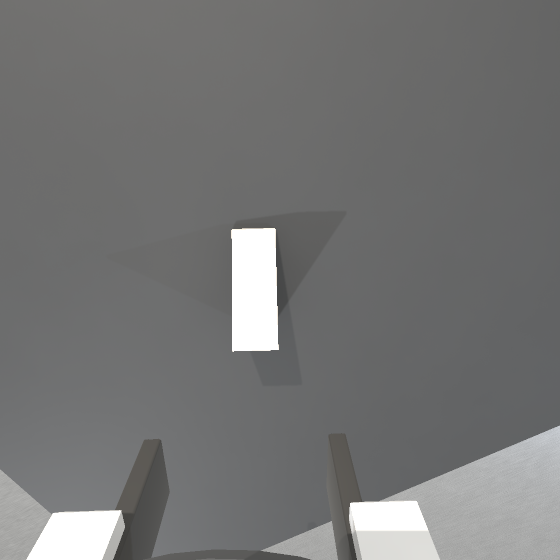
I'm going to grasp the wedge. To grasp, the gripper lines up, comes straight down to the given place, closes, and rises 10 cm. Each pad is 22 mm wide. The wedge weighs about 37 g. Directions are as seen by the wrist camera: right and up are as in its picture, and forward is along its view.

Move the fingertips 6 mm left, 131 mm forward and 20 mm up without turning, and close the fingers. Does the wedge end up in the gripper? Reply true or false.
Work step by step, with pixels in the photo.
Open fingertips: (217, 336) and (293, 334)
Their height above the table: 19 mm
Way in: clear.
The fingers overlap it by 23 mm from their tips.
Width at the pads: 26 mm
Once gripped, the pads press on it head-on.
Weight: about 37 g
Center of mass: (255, 297), 21 mm horizontally from the middle of where it's gripped
The pads can hold that.
Answer: true

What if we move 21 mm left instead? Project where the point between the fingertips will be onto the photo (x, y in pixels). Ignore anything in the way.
(179, 461)

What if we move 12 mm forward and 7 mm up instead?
(250, 425)

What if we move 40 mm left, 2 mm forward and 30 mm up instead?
(120, 364)

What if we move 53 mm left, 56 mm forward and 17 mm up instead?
(142, 366)
